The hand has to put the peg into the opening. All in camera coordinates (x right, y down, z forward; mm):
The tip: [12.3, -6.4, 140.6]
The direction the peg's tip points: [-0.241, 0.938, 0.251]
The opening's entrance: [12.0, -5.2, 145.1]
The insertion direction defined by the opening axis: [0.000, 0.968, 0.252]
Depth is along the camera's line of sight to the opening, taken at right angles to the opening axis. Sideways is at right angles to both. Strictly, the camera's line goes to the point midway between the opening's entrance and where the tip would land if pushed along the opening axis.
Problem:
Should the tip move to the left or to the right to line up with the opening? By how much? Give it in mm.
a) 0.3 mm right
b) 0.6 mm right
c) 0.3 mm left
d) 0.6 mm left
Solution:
d
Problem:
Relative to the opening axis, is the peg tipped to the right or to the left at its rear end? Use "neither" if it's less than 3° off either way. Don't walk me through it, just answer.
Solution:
Right
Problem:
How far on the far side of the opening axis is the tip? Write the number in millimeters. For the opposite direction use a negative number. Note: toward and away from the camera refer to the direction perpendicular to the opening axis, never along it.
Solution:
-4.0
